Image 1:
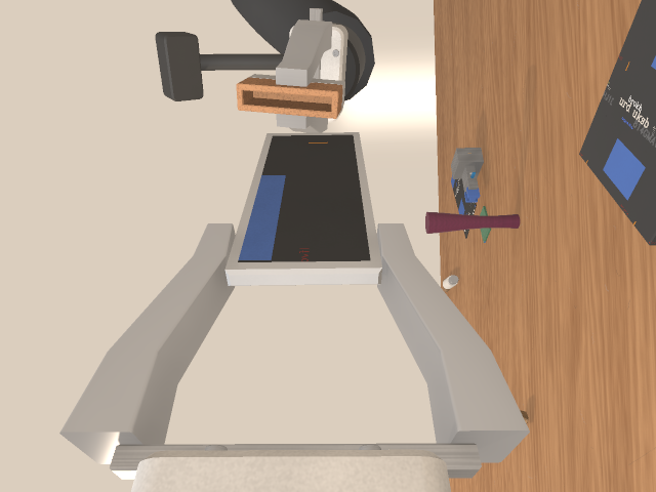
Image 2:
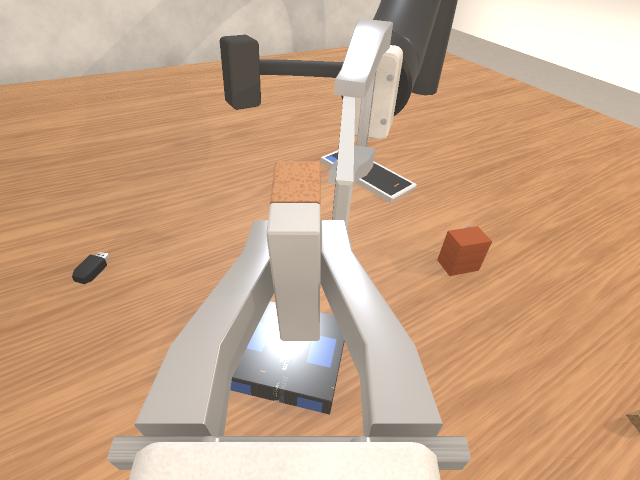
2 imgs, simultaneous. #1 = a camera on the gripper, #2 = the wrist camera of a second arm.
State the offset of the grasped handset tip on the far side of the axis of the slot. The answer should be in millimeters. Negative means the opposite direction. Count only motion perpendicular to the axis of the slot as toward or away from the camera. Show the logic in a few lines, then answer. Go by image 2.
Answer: Image 2: leading end at (339, 233), slot at (300, 224)
Image 1: leading end at (313, 138), slot at (286, 101)
Let g be the gap along the axis, d the offset away from image 2's camera, and s the offset to the right in image 2
s ≈ 15.9 mm
In image 2 it looks -3.2 mm out along the axis: 0.7 g - 0.71 d + 0.05 s = -3.2
In image 1 it looks 24.3 mm across the axis (down is positive): 0.7 d + 0.71 s = 24.3
Solving: g = 13.1 mm, d = 18.6 mm
Answer: 18.6
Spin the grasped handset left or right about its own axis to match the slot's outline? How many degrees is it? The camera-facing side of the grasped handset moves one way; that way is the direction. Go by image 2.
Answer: Left, 3°
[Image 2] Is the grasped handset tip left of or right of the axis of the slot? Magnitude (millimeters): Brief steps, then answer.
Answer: Leading end at (339, 233), slot at (300, 224)
Gap along the axis ≈ 13.0 mm
Pushed straight in, it lands at (340, 255)
Its miss has a component of 39.4 px right
Scale that way ≈ 2.47 px/mm
Offset = 39.4 / 2.47 = 16.0 mm
Answer: Right, 16.0 mm
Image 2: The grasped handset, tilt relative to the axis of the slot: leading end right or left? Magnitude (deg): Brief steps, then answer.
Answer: Leading end at (339, 233)
50 mm back along its center line: (342, 177)
If it were straight, that would be at (336, 164)
The difference has a component of 6.9 px right
At about 1.89 px/mm, that's 6.9 / 1.89 = 3.7 mm
Its rear end leans asin(3.7 / 50) = 4° that way, so its leading end points left
Answer: Left, 4°
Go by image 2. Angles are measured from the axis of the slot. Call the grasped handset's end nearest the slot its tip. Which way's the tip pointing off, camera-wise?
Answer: Toward the camera.
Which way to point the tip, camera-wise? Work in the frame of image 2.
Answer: Away from the camera.
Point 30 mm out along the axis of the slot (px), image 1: (273, 114)
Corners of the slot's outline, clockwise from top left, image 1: (242, 90), (331, 97), (331, 112), (243, 104)
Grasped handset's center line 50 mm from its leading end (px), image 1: (310, 177)
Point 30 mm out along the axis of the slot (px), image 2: (302, 176)
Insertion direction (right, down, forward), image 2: [0.00, 0.73, -0.69]
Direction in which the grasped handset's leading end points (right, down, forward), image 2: [-0.07, 0.61, -0.79]
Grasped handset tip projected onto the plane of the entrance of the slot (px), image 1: (317, 131)
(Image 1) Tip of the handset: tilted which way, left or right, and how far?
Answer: 9° to the left
